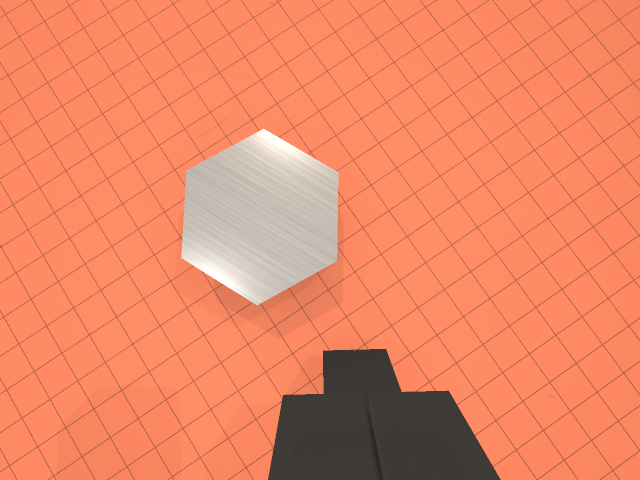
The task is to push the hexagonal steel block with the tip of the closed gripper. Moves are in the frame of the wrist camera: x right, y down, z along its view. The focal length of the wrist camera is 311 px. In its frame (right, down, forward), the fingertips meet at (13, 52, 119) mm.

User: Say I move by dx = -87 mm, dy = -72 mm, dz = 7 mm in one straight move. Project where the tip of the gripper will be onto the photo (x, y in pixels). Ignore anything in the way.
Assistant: (138, 190)

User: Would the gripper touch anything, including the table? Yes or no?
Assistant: Yes
